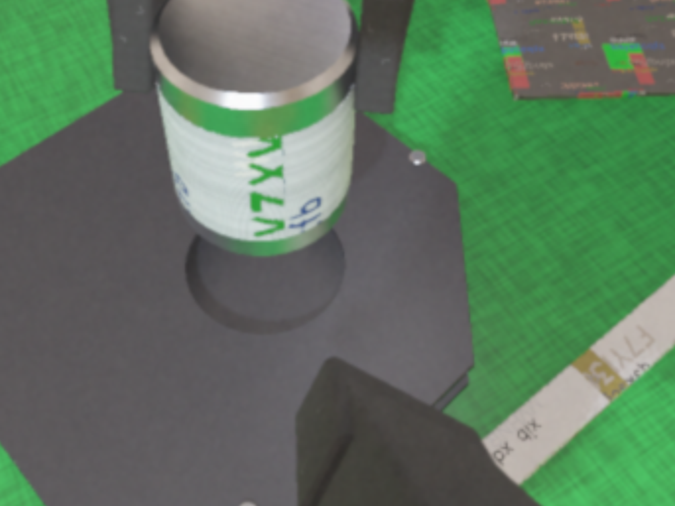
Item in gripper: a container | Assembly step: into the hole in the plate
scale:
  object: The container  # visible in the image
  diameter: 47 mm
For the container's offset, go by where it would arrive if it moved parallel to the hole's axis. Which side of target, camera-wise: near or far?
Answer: Near.
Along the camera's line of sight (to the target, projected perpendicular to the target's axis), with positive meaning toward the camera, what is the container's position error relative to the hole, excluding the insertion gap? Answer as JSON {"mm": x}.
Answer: {"mm": 21.5}
